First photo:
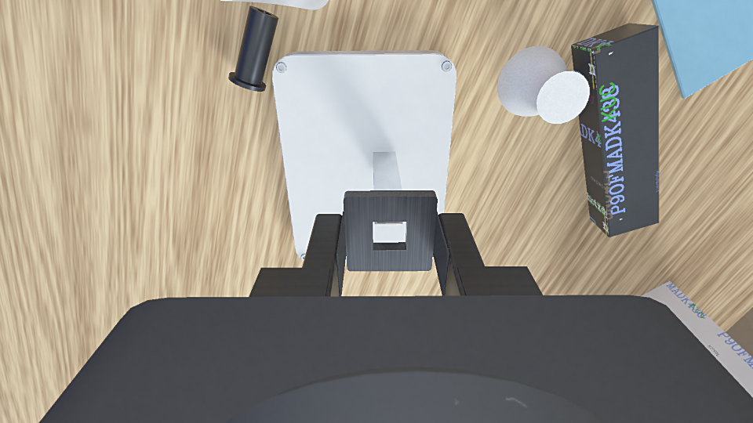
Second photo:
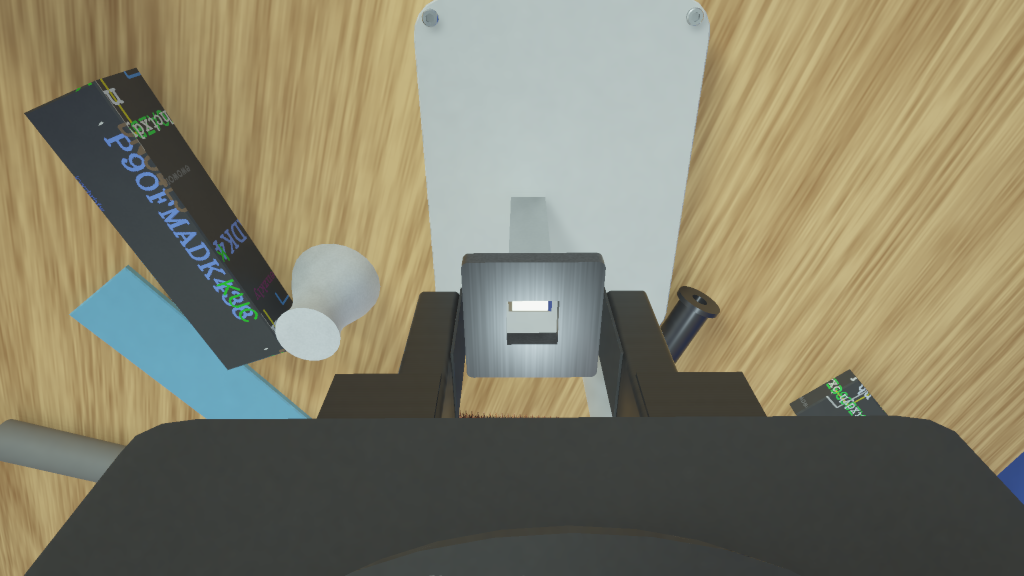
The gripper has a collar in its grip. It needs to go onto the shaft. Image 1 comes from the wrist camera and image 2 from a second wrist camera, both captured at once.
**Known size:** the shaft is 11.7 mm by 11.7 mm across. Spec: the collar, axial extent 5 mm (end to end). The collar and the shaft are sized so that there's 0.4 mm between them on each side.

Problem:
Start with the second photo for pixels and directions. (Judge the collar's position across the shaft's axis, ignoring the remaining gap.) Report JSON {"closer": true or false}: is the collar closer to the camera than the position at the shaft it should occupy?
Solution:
{"closer": true}
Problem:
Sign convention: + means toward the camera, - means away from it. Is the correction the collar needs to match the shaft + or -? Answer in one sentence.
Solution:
The correction is -.
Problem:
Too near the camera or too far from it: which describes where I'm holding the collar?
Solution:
Too near the camera.
